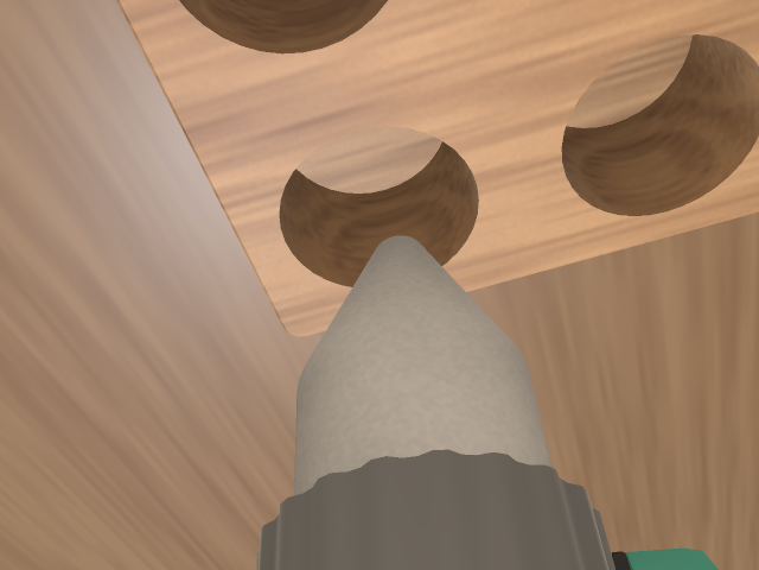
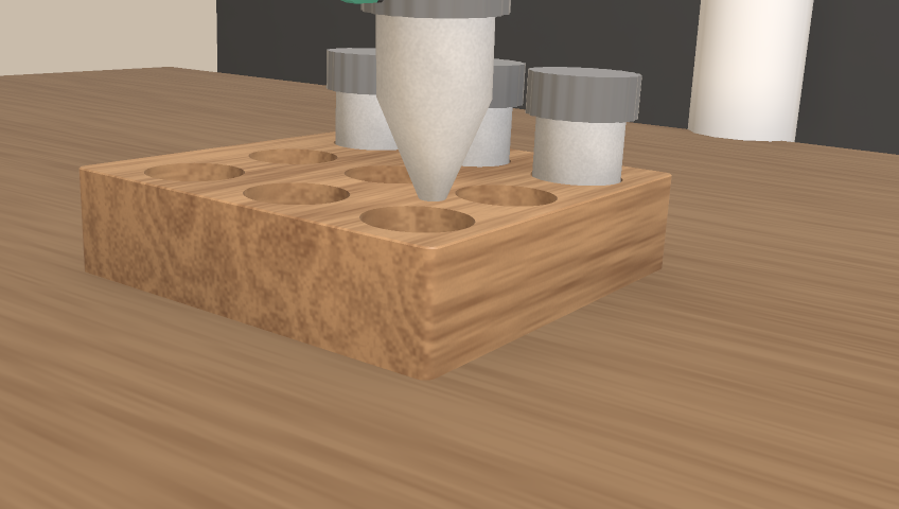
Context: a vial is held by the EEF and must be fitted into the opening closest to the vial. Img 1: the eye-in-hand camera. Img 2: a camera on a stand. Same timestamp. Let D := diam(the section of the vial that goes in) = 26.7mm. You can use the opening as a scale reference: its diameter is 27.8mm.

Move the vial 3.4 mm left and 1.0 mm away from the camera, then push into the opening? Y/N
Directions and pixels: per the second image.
No. Tilt the vial's rear end 4 degrees away from the camera, pivoting on its leading end. Then make that move, and guide it straight in.
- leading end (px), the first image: x=399, y=254
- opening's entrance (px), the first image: x=380, y=214
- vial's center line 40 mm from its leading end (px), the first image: x=426, y=519
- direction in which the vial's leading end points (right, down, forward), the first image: [-0.05, -0.68, 0.73]
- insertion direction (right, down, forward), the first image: [-0.11, -0.65, 0.75]
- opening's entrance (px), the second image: x=417, y=218
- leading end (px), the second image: x=432, y=197
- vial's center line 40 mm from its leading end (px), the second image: x=435, y=25
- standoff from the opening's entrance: 5.5 mm
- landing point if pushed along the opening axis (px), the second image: x=431, y=220
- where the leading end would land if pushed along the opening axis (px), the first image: x=394, y=229
